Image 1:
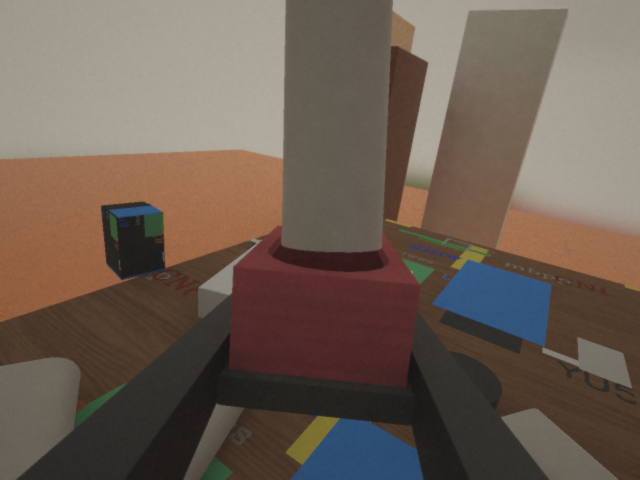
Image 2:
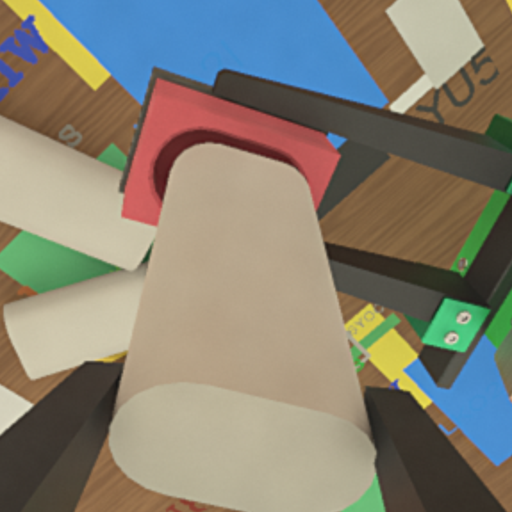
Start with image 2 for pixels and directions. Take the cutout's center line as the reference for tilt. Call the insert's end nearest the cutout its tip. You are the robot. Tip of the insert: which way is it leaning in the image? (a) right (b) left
a
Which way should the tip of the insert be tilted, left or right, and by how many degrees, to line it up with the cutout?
Left, 6 degrees
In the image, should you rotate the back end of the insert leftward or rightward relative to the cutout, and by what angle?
Rightward, 6°
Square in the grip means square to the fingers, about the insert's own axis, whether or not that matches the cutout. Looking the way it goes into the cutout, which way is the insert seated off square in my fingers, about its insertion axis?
Clockwise
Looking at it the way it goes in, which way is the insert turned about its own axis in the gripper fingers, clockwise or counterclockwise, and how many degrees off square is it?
14° clockwise
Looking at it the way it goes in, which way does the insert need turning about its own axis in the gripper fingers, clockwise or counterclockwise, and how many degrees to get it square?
14° counterclockwise
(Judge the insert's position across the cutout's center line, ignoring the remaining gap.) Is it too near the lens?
No
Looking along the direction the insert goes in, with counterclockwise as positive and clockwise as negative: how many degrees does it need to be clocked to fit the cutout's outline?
-2°
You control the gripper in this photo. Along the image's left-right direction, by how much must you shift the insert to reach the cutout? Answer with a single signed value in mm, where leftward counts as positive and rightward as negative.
+2 mm
